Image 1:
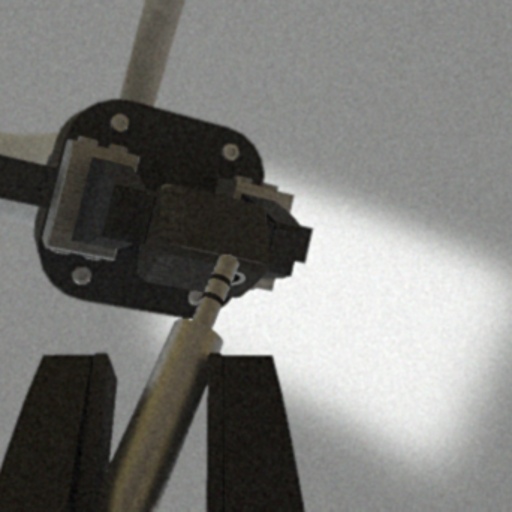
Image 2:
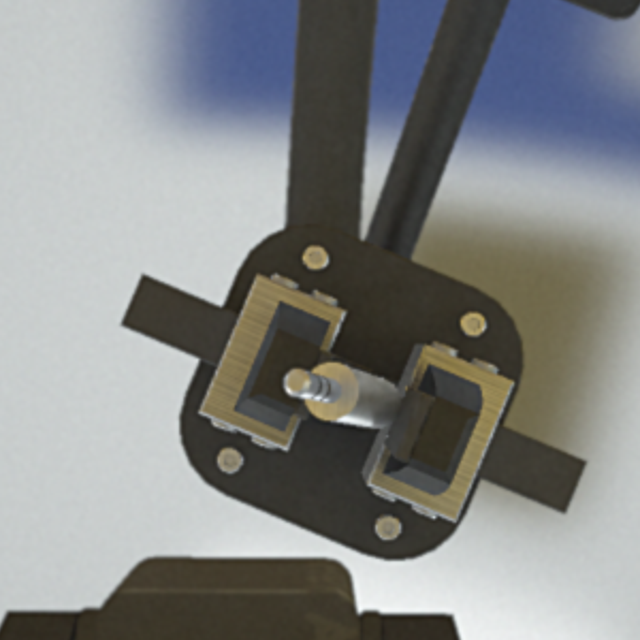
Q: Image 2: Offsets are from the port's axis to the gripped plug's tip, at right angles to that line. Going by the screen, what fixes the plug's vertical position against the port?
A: Bring it lower
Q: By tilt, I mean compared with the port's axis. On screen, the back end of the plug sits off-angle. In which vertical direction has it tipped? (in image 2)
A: Down
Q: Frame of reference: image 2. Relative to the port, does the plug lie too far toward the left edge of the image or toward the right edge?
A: It lies too far toward the right edge.
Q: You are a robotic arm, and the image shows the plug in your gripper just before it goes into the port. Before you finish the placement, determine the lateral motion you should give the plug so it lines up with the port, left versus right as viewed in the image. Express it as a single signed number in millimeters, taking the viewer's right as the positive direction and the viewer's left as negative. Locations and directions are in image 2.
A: -11 mm
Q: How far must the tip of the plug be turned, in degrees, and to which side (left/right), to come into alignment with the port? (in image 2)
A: 20 degrees, right
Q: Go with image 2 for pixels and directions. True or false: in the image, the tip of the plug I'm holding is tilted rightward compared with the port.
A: False
